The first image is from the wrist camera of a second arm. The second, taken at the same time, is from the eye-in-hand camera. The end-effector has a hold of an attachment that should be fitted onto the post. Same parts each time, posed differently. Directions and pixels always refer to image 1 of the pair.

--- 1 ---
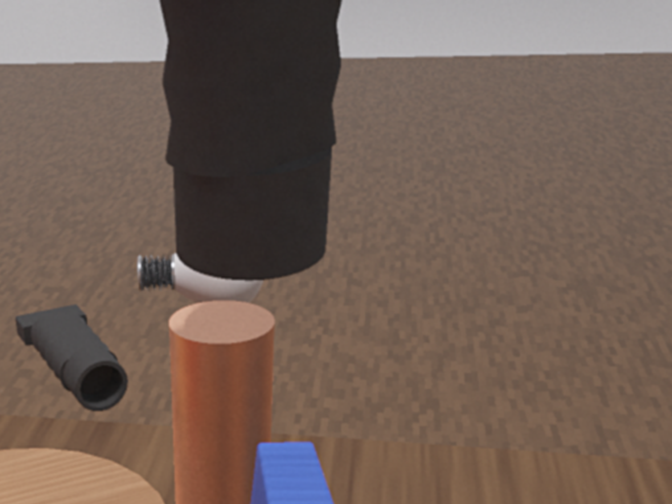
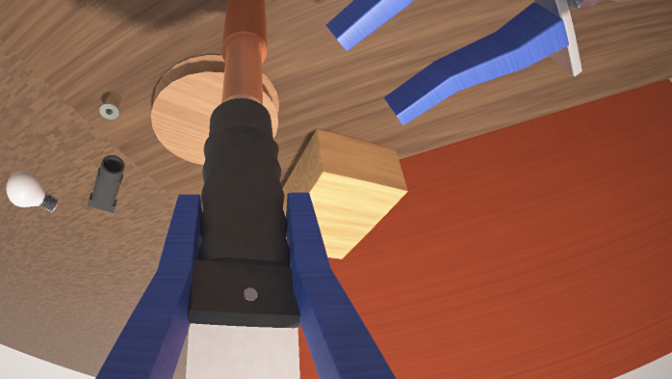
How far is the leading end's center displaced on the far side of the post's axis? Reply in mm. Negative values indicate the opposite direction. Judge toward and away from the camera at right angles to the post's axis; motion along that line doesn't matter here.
-3.1
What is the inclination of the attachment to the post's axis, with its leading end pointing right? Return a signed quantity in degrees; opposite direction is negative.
0
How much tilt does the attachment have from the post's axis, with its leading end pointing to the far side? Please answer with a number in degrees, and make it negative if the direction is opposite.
3
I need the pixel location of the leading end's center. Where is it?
(250, 250)
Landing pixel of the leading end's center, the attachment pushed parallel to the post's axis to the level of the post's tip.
(249, 328)

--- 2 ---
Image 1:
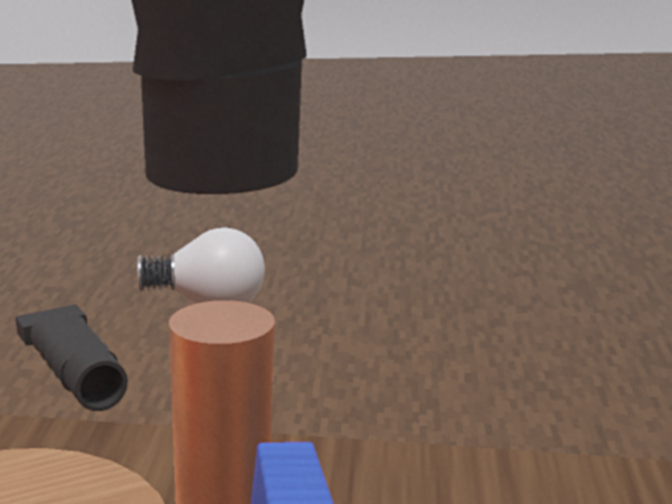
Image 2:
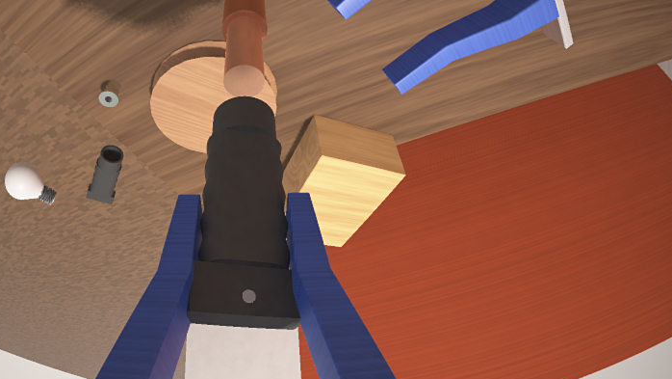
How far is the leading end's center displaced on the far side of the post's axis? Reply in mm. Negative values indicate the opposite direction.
0.0
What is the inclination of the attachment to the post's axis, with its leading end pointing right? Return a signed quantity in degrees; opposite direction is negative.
0
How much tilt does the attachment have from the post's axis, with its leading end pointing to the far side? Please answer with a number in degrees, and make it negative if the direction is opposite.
0
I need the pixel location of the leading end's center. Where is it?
(221, 172)
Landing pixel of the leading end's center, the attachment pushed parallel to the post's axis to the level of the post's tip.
(221, 321)

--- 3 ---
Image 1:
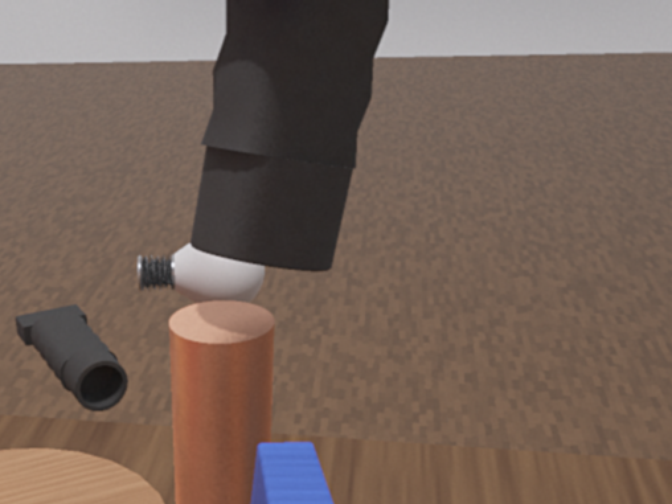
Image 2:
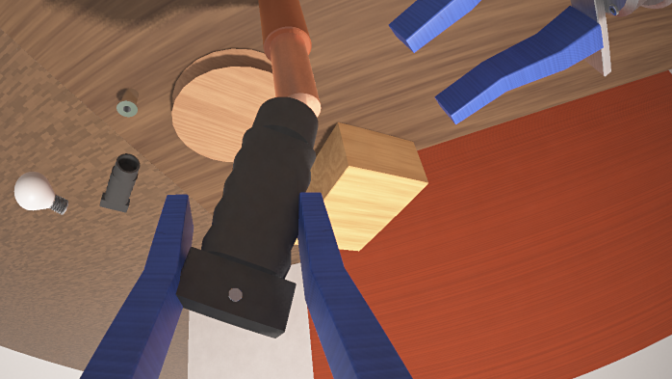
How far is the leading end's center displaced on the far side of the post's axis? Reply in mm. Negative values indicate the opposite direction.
2.5
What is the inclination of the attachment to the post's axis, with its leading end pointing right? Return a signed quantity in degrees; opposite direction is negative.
-10
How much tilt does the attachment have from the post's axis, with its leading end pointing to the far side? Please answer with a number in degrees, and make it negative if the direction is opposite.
-14
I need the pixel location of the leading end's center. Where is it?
(260, 257)
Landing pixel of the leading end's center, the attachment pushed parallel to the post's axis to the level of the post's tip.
(258, 314)

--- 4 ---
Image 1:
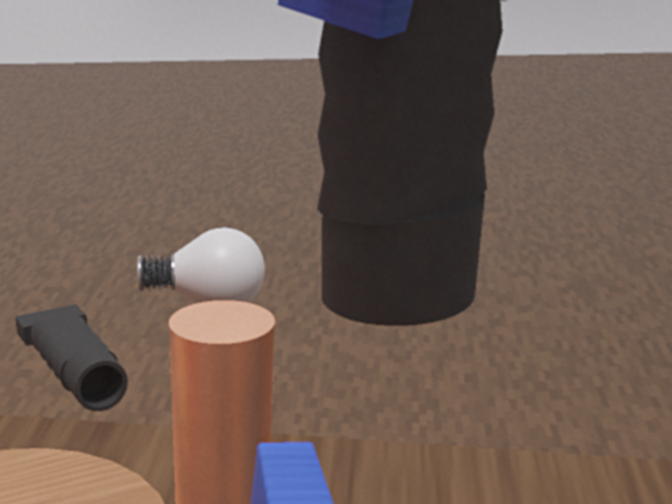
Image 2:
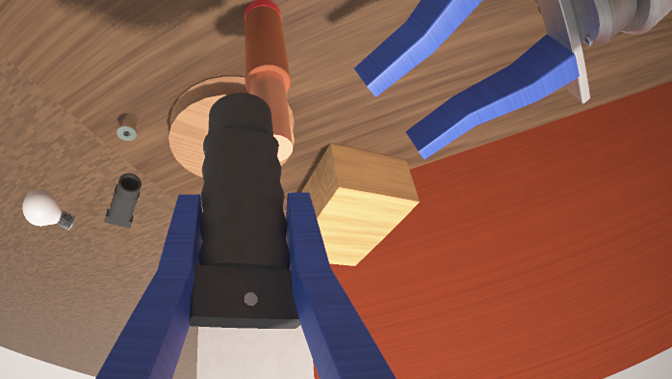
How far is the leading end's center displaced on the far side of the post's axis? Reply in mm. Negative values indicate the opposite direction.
-2.2
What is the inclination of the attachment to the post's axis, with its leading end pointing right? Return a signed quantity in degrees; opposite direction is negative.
3
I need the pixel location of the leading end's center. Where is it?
(396, 296)
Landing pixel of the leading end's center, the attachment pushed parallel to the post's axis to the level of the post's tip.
(393, 330)

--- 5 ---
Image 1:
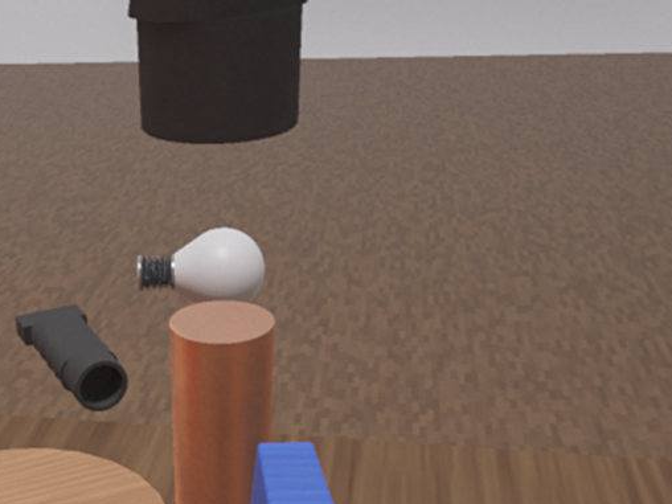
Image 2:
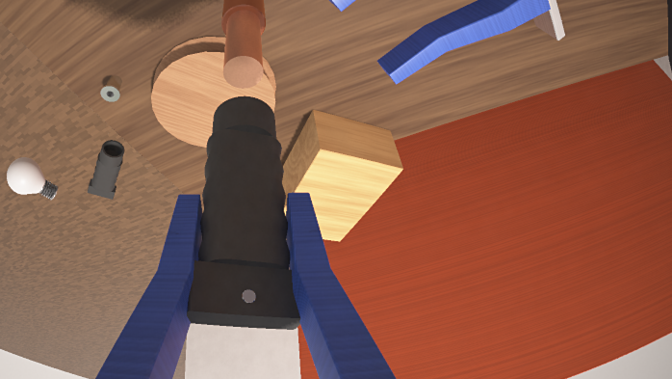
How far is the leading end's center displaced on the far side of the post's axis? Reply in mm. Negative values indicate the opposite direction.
-0.3
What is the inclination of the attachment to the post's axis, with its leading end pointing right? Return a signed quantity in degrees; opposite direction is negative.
0
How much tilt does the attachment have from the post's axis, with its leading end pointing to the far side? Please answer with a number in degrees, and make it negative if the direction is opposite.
0
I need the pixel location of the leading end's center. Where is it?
(219, 124)
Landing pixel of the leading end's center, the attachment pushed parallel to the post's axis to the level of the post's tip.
(220, 322)
